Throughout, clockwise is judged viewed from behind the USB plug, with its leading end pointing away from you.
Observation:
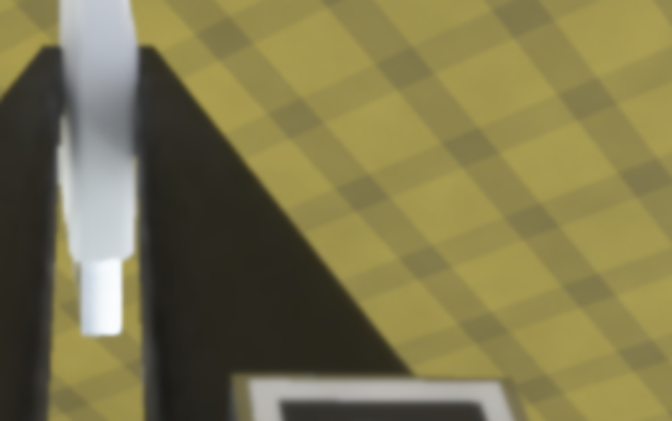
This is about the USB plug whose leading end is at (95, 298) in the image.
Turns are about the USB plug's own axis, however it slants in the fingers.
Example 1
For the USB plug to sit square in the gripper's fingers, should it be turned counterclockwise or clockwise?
clockwise
